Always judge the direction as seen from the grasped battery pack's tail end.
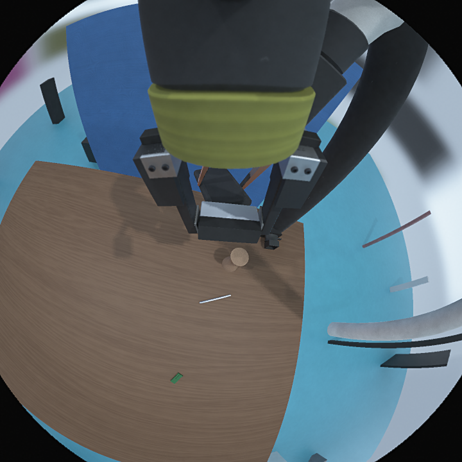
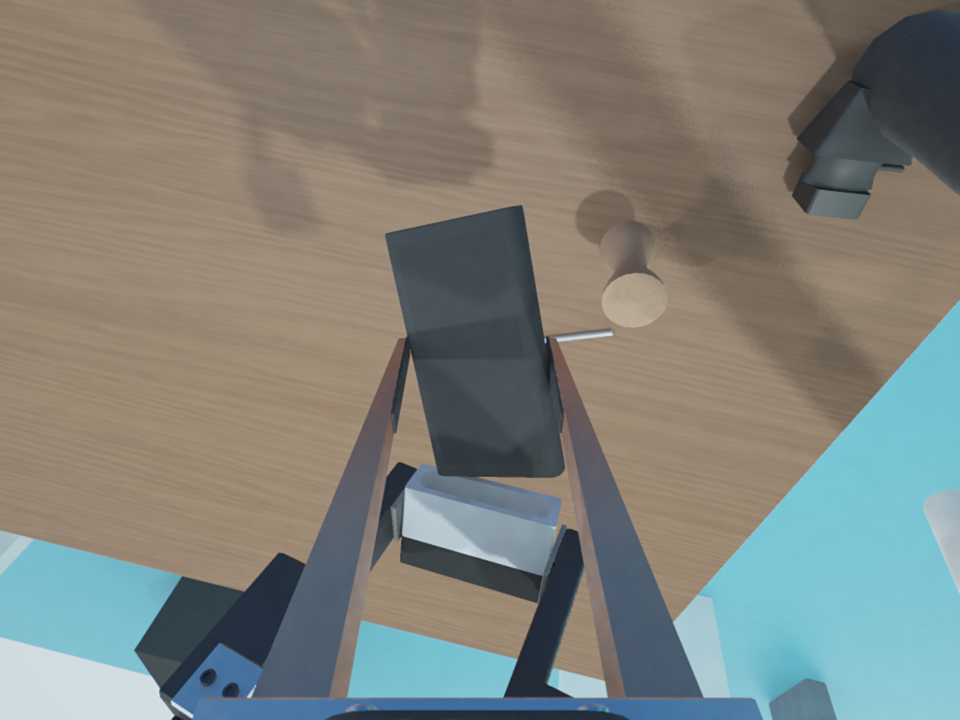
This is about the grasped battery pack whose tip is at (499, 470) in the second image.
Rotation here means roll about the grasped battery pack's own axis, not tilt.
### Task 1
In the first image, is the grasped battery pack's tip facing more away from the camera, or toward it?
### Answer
toward
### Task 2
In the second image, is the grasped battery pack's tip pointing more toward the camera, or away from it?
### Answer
away
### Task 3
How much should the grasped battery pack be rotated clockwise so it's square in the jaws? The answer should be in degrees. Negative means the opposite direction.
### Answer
-22.6
